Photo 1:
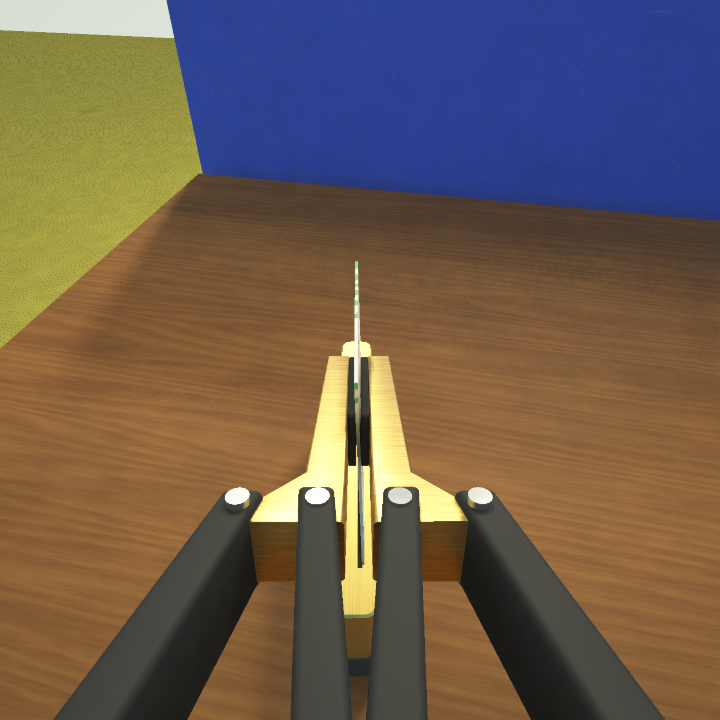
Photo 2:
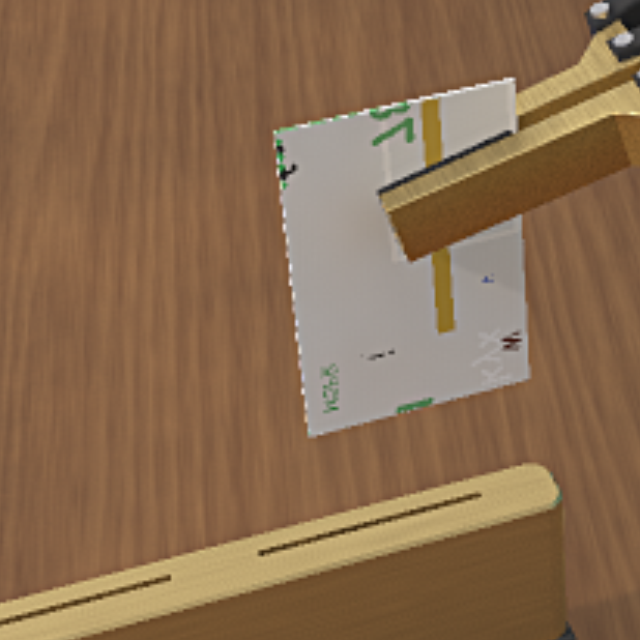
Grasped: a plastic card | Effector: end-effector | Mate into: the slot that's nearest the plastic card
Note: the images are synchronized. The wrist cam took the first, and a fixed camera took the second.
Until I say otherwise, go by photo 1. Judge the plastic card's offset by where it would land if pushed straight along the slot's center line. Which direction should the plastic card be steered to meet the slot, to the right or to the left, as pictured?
It should be steered to the left.

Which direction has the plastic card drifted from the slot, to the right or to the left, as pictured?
It has drifted to the right.

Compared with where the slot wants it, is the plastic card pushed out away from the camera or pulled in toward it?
Pulled in

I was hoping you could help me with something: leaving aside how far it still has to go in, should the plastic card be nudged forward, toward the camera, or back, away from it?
back
